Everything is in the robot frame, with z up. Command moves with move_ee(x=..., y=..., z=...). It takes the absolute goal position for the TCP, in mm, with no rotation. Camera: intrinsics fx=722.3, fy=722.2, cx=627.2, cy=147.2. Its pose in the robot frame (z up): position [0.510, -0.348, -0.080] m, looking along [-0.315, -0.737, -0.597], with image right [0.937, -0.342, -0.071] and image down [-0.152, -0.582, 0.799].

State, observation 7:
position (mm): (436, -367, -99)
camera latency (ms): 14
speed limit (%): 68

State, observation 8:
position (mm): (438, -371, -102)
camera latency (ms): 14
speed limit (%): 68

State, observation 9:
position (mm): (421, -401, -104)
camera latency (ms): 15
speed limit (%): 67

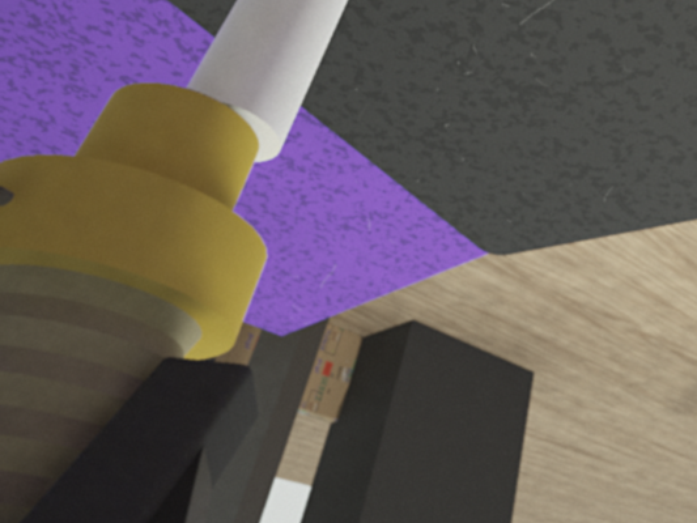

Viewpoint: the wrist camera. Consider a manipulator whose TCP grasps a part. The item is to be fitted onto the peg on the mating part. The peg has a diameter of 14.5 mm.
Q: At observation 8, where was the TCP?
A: (438, -371, -102)
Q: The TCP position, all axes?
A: (421, -401, -104)
